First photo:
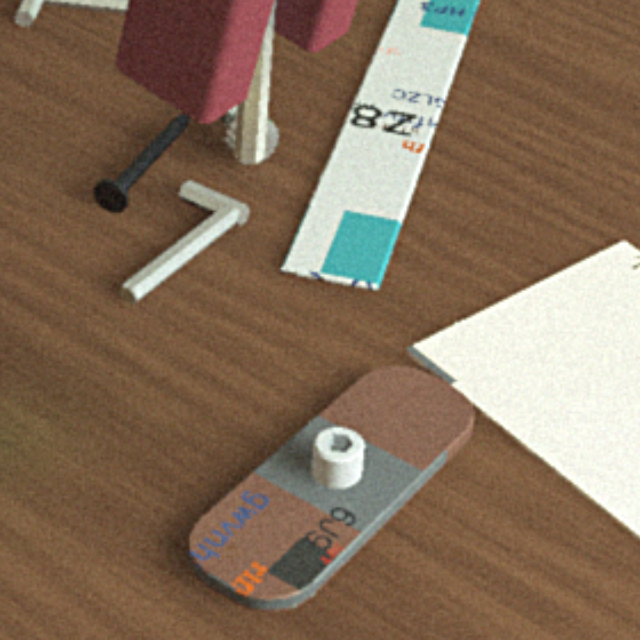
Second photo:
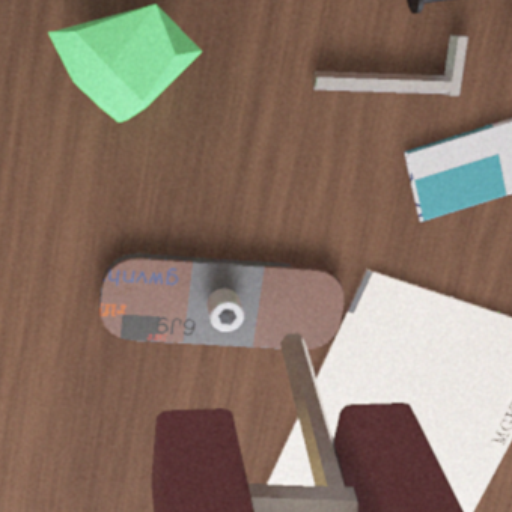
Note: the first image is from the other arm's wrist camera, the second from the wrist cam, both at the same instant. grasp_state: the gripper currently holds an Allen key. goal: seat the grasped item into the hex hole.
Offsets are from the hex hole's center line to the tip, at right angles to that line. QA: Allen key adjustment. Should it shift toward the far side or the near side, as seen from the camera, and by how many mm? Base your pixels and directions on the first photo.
Near side, 12 mm
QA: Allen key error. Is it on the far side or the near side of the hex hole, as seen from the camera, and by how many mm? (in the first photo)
Far side, 12 mm
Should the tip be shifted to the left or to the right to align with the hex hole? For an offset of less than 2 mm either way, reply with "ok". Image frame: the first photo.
right
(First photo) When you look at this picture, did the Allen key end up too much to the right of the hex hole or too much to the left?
left
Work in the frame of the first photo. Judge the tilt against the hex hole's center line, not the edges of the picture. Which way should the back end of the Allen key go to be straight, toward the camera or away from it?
Away from the camera, by 6°.
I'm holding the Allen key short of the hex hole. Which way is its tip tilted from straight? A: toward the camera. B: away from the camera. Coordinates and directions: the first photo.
B
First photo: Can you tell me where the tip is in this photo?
(249, 156)
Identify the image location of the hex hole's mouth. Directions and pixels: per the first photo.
(339, 442)
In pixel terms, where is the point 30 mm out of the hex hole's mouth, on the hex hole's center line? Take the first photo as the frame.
(352, 282)
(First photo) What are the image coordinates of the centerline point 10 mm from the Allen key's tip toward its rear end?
(253, 97)
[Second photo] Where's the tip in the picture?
(292, 342)
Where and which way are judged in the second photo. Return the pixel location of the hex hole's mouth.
(227, 316)
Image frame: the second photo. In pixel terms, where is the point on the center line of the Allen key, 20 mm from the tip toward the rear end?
(317, 437)
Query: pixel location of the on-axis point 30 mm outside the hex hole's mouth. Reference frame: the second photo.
(254, 404)
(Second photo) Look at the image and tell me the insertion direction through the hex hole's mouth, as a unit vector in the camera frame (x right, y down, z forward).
[-0.07, -0.23, 0.97]
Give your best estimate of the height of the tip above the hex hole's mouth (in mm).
41 mm
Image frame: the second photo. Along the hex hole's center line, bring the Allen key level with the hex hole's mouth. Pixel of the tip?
(244, 235)
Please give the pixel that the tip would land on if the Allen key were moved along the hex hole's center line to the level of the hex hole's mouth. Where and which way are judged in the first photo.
(241, 383)
